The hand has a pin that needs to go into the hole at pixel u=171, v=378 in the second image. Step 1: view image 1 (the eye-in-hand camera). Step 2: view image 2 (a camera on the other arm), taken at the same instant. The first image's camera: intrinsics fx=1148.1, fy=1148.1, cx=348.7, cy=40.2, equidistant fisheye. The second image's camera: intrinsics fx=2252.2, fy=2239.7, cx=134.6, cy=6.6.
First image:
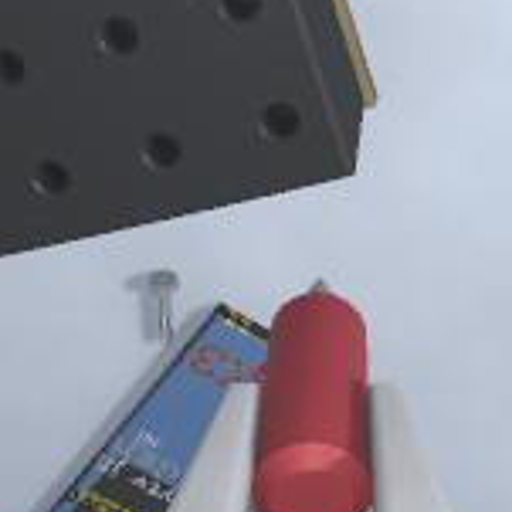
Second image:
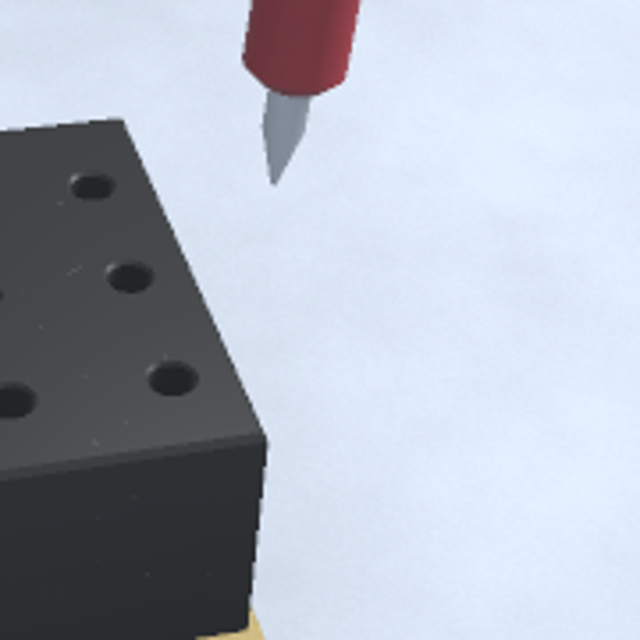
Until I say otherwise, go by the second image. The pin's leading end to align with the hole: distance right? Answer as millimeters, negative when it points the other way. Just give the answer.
-11.1
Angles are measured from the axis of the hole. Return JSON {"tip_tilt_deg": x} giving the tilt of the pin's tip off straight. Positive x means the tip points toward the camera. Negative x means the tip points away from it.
{"tip_tilt_deg": 5.5}
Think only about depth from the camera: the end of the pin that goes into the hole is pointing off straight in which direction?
Toward the camera
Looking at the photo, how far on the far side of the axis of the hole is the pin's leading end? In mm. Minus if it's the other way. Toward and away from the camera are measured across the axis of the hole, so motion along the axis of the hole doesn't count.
-7.7
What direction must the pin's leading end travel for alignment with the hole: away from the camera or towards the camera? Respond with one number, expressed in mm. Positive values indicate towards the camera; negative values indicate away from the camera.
-7.7
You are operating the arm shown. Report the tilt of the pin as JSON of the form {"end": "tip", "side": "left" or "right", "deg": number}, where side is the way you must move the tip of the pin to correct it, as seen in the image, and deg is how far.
{"end": "tip", "side": "right", "deg": 3.6}
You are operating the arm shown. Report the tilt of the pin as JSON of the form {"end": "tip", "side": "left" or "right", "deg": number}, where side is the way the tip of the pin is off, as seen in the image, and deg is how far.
{"end": "tip", "side": "left", "deg": 3.6}
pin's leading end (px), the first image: (320, 280)
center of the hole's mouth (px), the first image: (279, 121)
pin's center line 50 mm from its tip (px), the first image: (312, 475)
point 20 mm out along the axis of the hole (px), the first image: (265, 169)
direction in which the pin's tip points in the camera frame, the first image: [-0.01, -0.24, 0.97]
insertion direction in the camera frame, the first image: [0.06, -0.32, 0.94]
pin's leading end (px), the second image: (273, 183)
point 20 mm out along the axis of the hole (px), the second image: (180, 265)
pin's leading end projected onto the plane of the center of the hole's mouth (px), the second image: (248, 423)
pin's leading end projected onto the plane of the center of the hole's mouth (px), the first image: (339, 165)
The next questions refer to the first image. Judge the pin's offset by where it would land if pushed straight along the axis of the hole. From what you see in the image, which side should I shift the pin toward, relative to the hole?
The left
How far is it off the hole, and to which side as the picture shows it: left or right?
12.2 mm to the right
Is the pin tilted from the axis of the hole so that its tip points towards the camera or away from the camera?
away
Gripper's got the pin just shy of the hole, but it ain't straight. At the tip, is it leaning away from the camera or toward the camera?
Away
